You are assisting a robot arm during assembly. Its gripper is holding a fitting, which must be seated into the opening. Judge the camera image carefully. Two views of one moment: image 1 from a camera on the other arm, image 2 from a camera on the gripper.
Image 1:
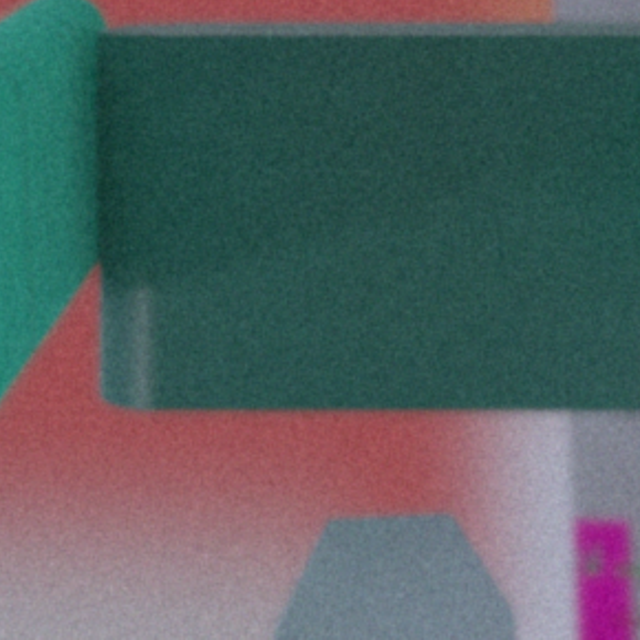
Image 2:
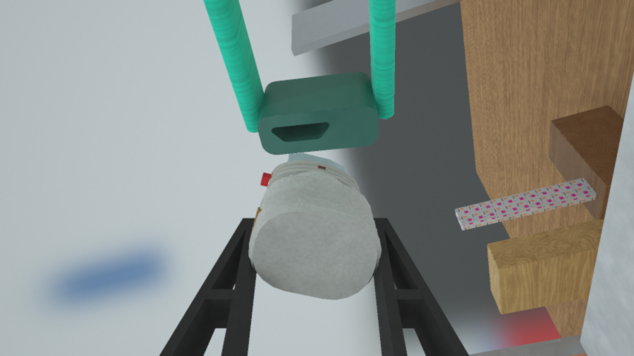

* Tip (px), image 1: [386, 515]
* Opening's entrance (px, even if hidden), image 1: [318, 381]
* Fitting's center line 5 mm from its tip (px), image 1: [388, 582]
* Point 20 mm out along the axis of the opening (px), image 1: [319, 638]
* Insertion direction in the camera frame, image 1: [0.00, -1.00, -0.04]
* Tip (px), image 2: [315, 159]
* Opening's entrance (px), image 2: [301, 132]
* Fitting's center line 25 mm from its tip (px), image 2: [315, 186]
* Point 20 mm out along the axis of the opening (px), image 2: [299, 166]
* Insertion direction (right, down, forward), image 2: [0.00, -0.65, 0.76]
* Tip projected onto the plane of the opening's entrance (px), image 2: [315, 140]
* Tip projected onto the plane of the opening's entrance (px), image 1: [386, 367]
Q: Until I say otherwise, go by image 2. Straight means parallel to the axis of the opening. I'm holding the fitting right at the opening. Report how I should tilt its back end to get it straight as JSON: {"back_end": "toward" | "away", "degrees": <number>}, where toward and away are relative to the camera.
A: {"back_end": "away", "degrees": 18.9}
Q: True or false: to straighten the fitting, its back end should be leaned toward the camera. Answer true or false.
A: false
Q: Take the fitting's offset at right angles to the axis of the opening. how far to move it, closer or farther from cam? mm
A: closer, 3.1 mm
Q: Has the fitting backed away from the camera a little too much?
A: Yes
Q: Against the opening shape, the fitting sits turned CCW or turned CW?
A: CW
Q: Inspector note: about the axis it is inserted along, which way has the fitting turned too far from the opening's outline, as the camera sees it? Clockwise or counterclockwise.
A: clockwise
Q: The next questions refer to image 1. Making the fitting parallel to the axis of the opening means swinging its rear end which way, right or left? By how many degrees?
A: 1.2 degrees left
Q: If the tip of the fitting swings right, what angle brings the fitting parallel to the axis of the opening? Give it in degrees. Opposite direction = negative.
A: 1.2
